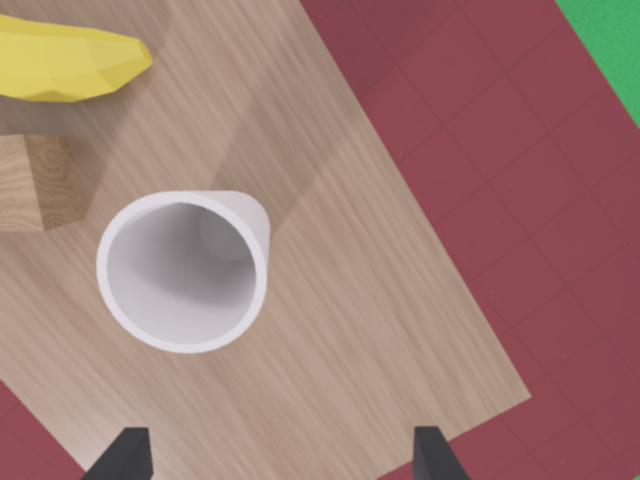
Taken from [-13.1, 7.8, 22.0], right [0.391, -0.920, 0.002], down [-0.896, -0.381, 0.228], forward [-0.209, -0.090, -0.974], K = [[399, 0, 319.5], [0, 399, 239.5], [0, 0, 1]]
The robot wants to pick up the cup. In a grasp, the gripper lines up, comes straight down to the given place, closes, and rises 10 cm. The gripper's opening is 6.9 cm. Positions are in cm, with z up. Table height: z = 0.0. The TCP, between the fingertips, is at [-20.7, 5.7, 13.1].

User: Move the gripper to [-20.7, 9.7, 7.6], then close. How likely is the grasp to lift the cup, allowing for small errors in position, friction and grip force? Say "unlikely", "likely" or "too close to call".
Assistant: likely
